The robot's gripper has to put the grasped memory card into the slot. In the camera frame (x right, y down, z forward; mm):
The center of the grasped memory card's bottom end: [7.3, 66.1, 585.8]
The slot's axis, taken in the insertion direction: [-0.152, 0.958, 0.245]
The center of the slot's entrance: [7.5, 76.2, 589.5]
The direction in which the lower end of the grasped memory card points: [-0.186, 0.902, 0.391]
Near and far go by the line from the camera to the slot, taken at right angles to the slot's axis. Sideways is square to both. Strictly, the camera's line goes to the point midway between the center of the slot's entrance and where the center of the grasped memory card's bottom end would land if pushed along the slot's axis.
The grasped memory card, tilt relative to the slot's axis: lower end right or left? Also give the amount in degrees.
left, 3°
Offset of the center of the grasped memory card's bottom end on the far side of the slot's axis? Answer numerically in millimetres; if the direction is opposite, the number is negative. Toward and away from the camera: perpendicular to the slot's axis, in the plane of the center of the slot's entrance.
-1
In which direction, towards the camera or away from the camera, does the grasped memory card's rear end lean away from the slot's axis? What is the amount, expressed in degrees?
towards, 9°
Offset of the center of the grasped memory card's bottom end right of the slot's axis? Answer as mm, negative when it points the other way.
-2
